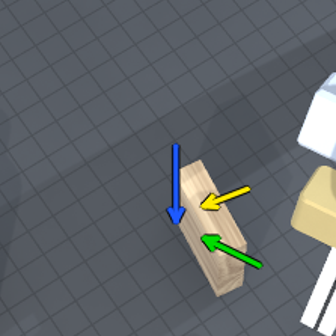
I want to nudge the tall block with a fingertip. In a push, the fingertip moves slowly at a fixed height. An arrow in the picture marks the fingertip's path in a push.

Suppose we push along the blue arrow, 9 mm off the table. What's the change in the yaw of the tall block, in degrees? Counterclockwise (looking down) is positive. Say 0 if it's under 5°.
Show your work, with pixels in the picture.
The push goes from (175, 145) to (176, 221).
In the picture, it goes mostly down.
The center of mass is at (209, 230). Projected to the push's height, it's at (208, 246).
The push's line passes left of the center of mass.
Pushing down, left of the center of mass, turns it counterclockwise.
Answer: 18
